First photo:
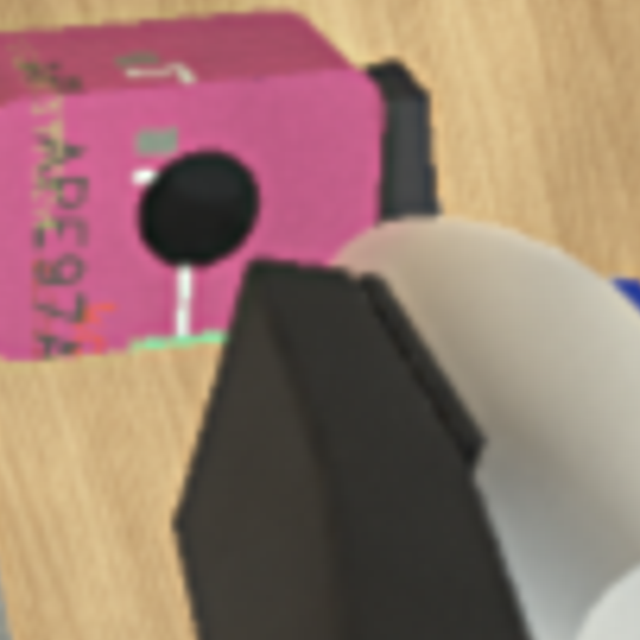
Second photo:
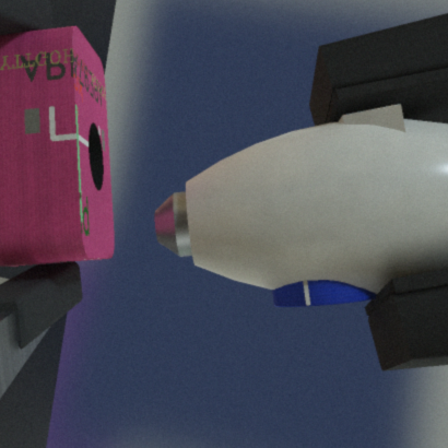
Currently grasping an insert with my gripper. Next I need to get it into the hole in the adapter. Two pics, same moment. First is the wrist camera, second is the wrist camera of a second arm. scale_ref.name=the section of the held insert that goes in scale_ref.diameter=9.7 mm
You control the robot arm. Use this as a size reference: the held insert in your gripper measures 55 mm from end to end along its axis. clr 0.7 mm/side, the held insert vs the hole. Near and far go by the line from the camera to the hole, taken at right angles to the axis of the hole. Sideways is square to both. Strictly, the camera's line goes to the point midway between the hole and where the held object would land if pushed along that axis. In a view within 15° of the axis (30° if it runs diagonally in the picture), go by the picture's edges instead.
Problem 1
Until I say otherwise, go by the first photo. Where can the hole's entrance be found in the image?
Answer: (199, 210)
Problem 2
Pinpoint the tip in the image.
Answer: (370, 265)
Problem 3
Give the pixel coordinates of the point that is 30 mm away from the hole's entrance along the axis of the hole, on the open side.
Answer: (317, 376)
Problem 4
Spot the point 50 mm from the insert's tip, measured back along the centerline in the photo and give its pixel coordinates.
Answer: (629, 594)
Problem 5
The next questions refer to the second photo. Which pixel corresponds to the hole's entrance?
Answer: (96, 156)
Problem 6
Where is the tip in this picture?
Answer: (157, 226)
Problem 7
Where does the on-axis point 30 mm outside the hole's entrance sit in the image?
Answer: (284, 138)
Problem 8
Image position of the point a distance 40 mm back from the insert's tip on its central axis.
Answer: (426, 199)
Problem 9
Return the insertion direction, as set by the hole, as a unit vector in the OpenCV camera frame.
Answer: [-0.99, 0.10, 0.10]
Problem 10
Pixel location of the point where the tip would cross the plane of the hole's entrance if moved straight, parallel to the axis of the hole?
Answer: (97, 231)
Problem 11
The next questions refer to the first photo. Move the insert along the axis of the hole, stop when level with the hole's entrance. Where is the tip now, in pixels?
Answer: (332, 220)
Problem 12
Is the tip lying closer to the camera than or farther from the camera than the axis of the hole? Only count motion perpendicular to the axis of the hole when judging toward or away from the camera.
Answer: Farther
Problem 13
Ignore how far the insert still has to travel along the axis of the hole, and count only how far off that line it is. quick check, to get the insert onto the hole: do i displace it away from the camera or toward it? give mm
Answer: toward the camera, 9 mm
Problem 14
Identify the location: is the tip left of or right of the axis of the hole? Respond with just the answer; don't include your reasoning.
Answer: Right
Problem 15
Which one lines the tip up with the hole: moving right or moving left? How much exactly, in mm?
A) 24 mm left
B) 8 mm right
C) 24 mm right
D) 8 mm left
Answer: D
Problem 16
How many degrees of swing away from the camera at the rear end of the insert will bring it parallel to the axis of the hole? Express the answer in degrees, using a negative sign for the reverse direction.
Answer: 1
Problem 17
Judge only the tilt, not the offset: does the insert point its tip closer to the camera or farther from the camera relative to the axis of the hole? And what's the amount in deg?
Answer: Farther, 1°
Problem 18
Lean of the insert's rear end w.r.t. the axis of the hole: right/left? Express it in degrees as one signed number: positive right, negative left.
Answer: -1
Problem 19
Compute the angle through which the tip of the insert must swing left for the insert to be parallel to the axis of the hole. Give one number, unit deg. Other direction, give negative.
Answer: 1
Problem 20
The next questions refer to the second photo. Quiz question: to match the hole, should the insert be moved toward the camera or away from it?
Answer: Away from it
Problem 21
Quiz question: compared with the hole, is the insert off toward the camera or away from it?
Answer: Toward it
